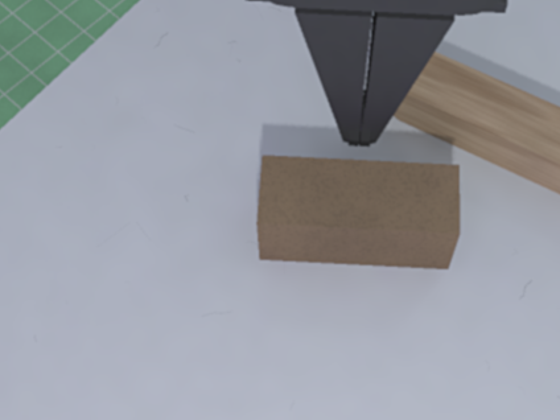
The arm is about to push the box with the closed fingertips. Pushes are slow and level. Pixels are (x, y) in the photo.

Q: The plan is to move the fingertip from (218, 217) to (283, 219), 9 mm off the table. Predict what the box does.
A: It slides along with almost no turn.
